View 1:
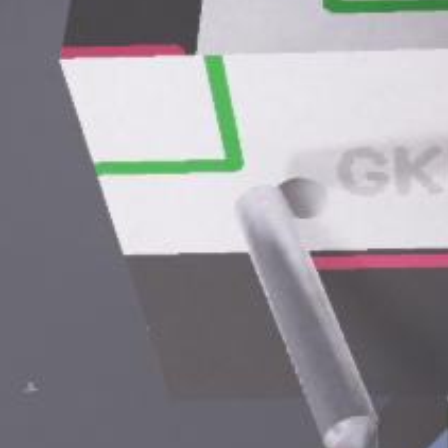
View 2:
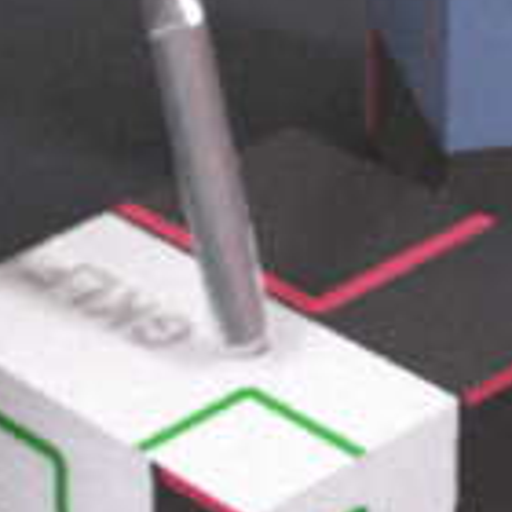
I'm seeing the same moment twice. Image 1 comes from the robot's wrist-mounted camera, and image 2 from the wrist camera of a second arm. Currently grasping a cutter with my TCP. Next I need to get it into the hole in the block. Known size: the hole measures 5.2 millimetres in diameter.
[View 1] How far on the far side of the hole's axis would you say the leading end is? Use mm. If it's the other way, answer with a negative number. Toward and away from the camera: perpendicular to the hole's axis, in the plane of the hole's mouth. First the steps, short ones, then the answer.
View 1: leading end at (258, 201), hole at (301, 198)
View 2: leading end at (244, 343), hole at (238, 344)
Let g be the gap along the axis, d the offset away from view 1's camera, and s the offset to the right in view 1
s ≈ -3.9 mm
In view 1 it looks 0.6 mm out along the axis: 0.71 g + 0.7 d + 0.01 s = 0.6
In view 2 it looks 0.5 mm across the axis (right is positive): 0.83 d - 0.55 s = 0.5
Solving: g = 2.9 mm, d = -2.0 mm
=> -2.0

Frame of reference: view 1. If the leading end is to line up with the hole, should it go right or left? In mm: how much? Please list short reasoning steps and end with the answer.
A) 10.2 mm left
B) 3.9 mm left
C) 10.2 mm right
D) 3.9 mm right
Leading end at (258, 201), hole at (301, 198)
Gap along the axis ≈ 2.9 mm
Pushed straight in, it lands at (260, 177)
Its miss has a component of 43.0 px left
Scale that way ≈ 10.92 px/mm
Offset = 43.0 / 10.92 = 3.9 mm
=> D

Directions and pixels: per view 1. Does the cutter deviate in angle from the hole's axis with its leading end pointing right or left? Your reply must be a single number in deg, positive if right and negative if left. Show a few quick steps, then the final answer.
Leading end at (258, 201)
20 mm back along its center line: (327, 373)
If it were straight, that would be at (243, 378)
The difference has a component of 83.2 px right
At about 11.95 px/mm, that's 83.2 / 11.95 = 7.0 mm
Its rear end leans asin(7.0 / 20) = 20° that way, so its leading end points left
=> -20
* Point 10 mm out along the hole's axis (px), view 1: (296, 280)
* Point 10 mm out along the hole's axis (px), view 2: (237, 241)
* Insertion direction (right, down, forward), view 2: [0.01, 0.91, 0.42]
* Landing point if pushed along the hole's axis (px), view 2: (244, 373)

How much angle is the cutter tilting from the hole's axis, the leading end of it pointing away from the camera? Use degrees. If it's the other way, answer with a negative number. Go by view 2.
-17
